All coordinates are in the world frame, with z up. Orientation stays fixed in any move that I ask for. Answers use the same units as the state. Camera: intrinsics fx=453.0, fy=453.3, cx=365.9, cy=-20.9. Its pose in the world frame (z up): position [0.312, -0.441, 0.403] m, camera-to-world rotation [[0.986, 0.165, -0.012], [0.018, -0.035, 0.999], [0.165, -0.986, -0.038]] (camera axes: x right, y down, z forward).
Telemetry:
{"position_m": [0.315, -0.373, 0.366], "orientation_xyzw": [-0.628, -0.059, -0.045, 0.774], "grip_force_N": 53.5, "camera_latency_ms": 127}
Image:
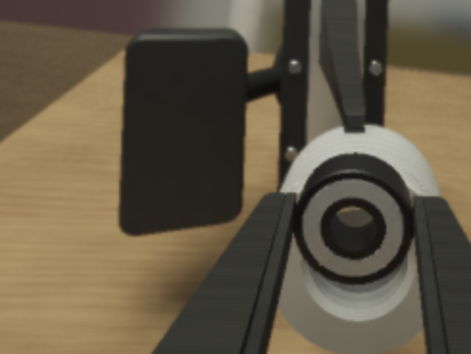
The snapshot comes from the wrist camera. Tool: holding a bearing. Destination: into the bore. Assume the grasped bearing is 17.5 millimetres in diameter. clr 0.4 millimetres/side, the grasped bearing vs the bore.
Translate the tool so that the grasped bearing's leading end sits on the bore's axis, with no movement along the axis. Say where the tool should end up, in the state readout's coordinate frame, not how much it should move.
[0.318, -0.374, 0.350]
